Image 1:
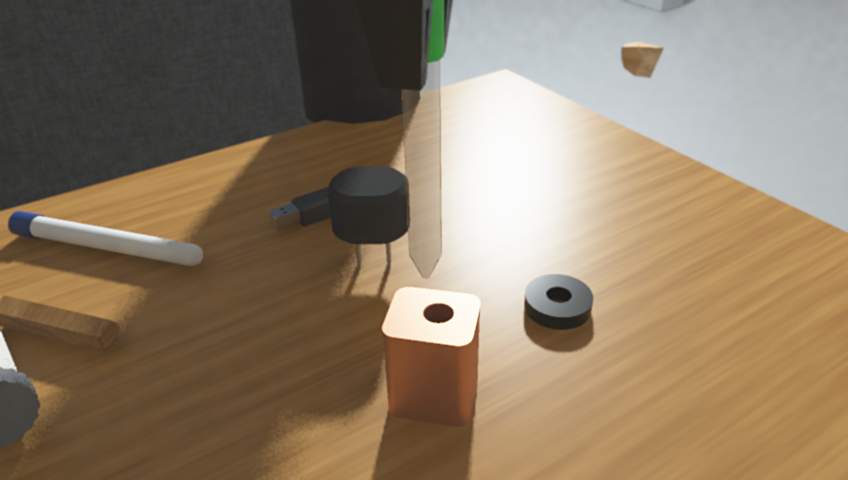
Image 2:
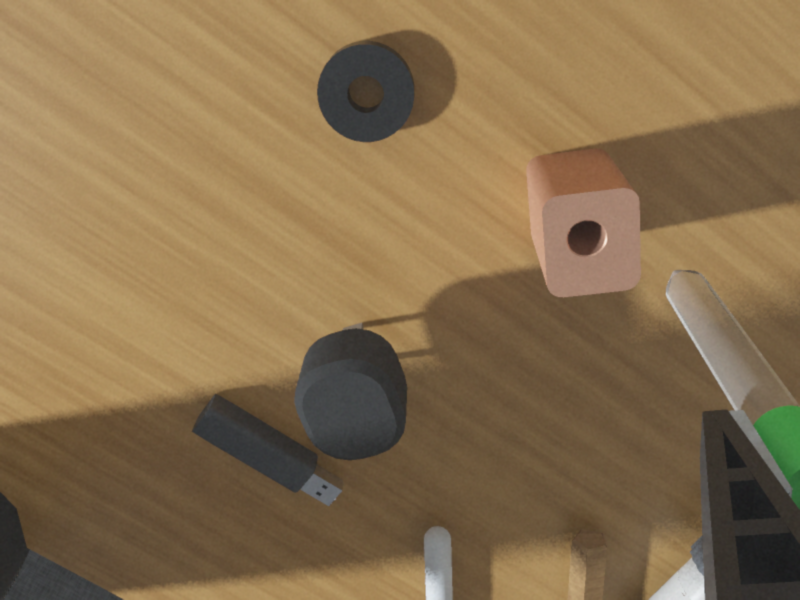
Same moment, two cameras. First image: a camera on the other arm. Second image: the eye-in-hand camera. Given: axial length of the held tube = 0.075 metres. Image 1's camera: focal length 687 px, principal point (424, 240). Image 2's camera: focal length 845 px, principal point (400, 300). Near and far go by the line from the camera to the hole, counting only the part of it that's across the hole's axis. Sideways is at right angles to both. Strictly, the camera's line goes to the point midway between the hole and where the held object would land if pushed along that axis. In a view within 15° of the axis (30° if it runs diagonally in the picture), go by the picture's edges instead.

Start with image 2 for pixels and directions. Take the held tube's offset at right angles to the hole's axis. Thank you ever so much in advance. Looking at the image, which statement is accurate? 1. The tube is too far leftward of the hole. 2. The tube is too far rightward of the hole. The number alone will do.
2
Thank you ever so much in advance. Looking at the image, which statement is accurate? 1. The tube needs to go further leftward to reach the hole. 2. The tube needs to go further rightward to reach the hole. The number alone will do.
1
